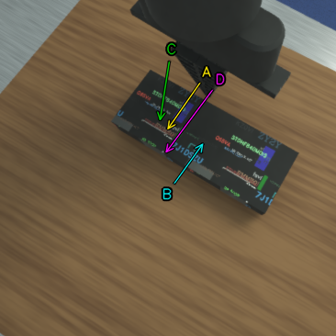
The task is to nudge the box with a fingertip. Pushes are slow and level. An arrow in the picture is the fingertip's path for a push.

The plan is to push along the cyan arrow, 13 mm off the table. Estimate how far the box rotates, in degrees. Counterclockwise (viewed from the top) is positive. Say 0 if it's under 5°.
0
